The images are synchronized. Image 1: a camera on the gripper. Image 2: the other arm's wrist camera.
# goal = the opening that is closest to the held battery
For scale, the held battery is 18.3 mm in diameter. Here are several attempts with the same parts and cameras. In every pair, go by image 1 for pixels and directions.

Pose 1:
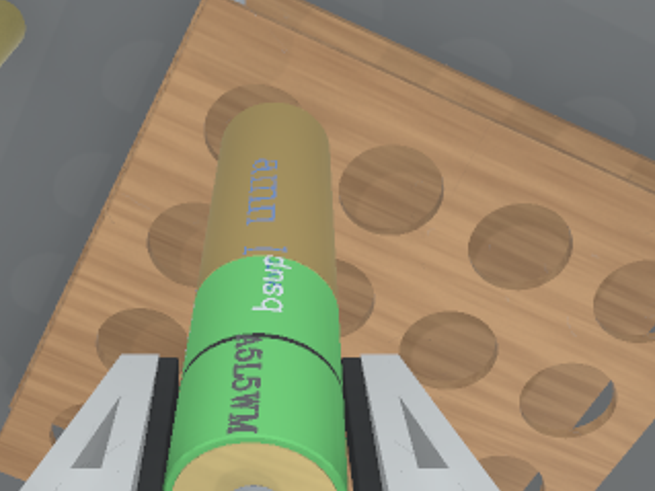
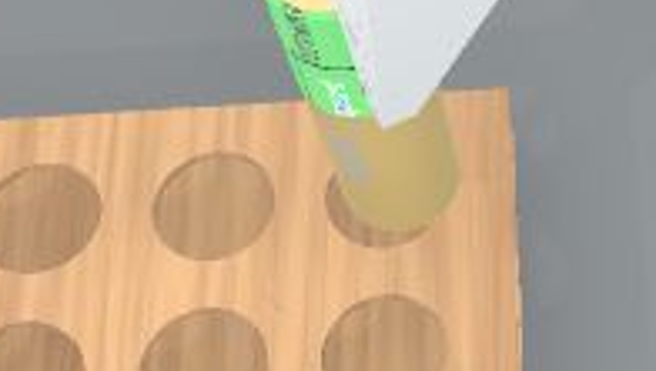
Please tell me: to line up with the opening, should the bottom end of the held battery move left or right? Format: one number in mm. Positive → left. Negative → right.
+3.4

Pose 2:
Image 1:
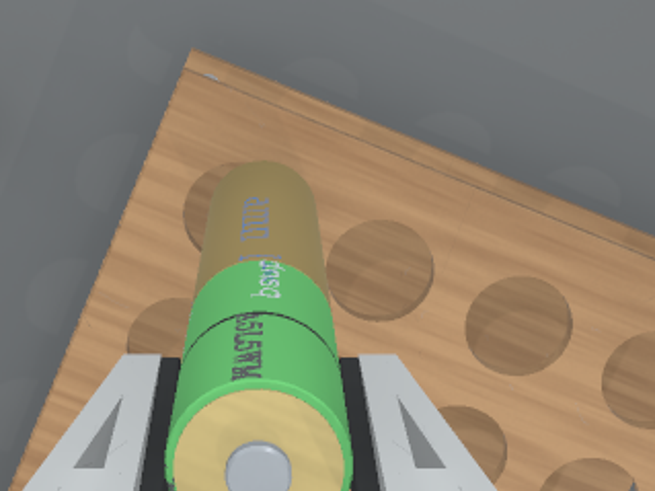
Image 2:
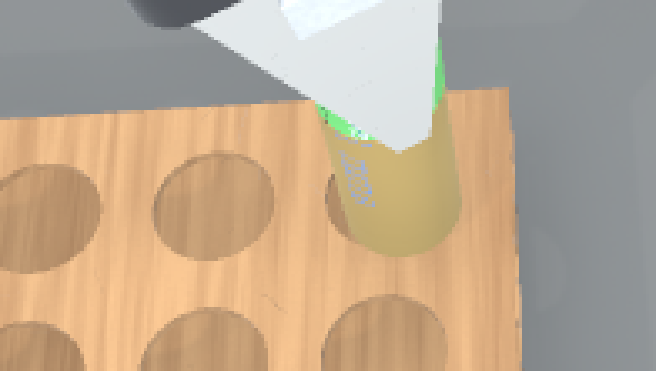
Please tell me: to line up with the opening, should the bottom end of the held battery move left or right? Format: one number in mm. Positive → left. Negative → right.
+4.3
